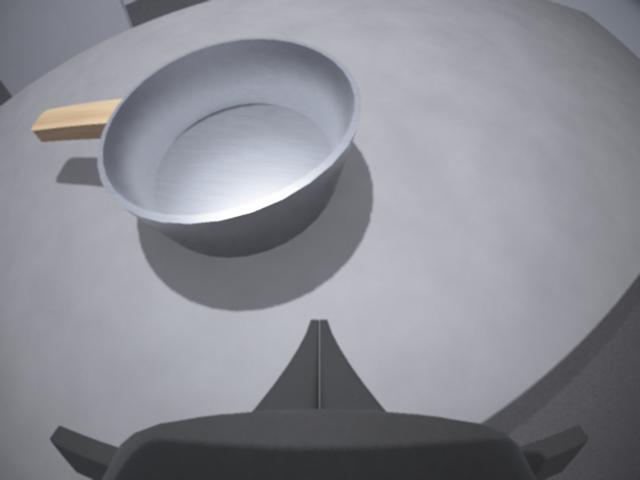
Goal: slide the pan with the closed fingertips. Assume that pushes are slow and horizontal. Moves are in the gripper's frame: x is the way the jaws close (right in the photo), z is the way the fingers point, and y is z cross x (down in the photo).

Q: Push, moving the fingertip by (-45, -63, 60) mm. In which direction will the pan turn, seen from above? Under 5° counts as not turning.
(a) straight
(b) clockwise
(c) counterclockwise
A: a

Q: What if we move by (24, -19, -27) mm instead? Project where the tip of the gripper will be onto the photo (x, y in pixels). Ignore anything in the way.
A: (406, 335)

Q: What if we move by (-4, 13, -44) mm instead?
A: (303, 454)

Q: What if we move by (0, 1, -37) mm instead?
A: (319, 413)

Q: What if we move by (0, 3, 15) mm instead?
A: (319, 320)

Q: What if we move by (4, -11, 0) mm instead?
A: (329, 311)

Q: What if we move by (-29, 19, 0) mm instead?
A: (249, 369)

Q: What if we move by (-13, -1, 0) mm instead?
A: (285, 332)
